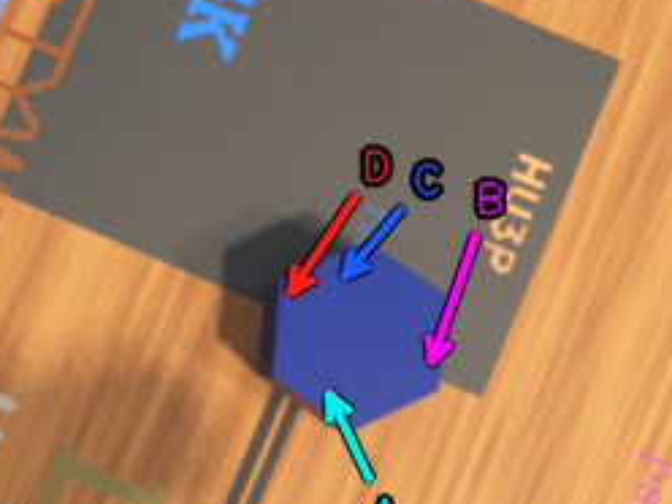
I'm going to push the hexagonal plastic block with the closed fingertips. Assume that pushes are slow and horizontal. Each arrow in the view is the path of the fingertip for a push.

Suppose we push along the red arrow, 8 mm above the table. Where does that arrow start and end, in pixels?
From (355, 197) to (291, 291)

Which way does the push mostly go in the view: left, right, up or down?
down

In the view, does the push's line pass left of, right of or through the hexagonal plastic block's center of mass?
Left of it

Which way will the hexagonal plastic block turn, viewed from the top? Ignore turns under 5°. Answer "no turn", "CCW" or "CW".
CCW
